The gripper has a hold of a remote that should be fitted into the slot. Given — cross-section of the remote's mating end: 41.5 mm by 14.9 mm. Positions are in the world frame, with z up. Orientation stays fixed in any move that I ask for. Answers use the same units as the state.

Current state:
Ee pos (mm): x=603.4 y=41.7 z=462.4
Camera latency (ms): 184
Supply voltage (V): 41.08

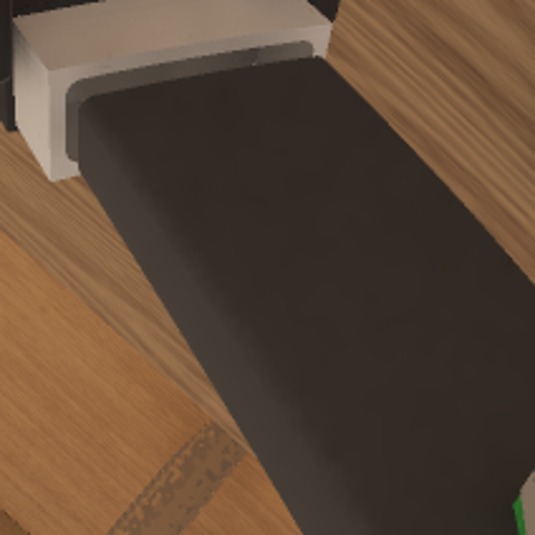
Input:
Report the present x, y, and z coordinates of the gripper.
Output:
x=603.4 y=41.7 z=462.4
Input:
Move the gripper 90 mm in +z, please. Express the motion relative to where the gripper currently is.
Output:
x=0.0 y=0.0 z=90.0
